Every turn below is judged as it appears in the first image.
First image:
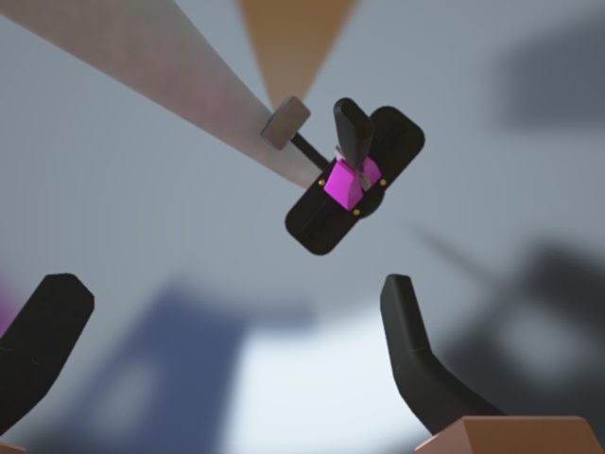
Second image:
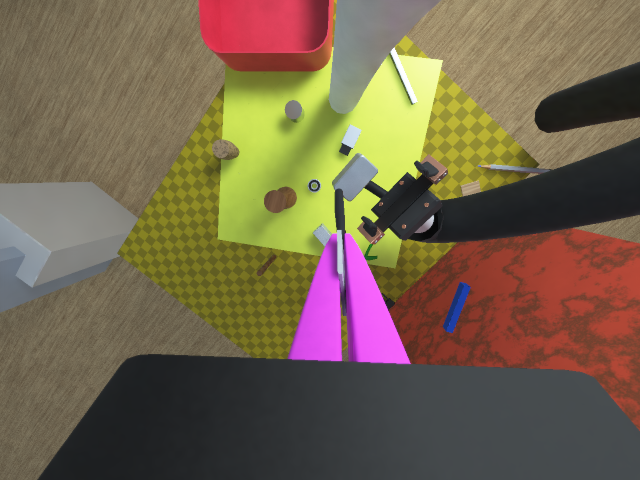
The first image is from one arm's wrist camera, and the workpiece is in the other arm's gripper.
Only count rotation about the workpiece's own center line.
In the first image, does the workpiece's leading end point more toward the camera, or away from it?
Toward
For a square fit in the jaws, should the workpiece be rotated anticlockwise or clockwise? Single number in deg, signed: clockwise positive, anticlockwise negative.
-7
